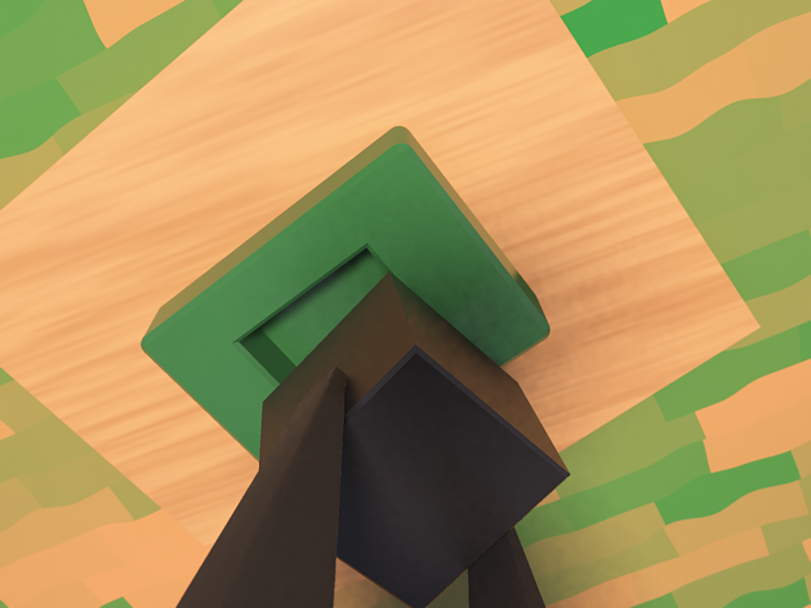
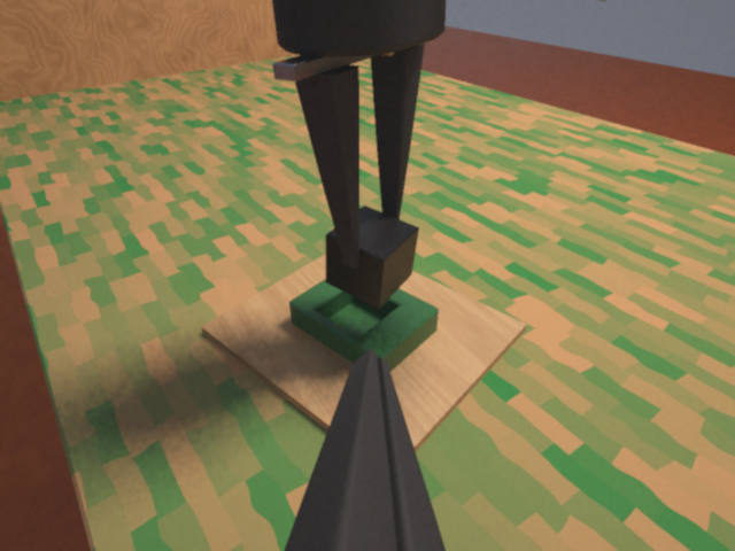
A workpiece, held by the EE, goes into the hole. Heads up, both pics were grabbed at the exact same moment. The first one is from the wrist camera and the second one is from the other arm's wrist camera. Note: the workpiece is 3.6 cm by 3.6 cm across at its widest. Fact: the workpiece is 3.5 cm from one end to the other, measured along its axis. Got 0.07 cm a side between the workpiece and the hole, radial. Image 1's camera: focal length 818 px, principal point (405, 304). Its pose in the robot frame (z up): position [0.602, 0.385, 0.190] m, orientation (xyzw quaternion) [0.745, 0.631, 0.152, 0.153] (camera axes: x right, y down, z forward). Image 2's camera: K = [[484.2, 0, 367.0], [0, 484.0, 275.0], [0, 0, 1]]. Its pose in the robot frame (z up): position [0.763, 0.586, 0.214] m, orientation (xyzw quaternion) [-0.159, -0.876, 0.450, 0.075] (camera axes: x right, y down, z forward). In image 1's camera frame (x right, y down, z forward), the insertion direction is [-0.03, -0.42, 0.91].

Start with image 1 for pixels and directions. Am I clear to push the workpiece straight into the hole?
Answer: Not yet. Swing the workpiece's back end 6° left and 3° away from the camera, pivoting on its leading end. Roll it 8° clockwise, as seen from its back end. Move the workpiece 8 mm left and 6 mm away from the camera. Then guide it straight in.
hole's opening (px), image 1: (353, 355)
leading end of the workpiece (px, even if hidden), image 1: (392, 390)
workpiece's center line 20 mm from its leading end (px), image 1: (405, 442)
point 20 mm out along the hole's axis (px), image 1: (351, 401)
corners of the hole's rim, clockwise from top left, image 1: (237, 344), (366, 249), (466, 367), (342, 450)
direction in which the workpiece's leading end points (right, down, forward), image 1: [-0.13, -0.37, 0.92]
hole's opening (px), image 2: (357, 306)
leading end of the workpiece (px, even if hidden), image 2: (369, 279)
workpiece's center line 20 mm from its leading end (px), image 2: (371, 252)
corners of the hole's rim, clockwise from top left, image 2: (314, 308), (355, 281), (399, 304), (359, 335)
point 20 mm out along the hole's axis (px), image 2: (356, 280)
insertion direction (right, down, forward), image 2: [0.01, 0.81, 0.58]
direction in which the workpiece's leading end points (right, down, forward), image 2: [-0.06, 0.76, 0.65]
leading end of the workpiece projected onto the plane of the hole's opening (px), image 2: (369, 313)
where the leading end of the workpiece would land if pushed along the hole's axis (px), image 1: (389, 331)
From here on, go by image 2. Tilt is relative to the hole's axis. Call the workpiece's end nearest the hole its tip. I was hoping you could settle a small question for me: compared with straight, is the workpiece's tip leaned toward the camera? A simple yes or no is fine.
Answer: No
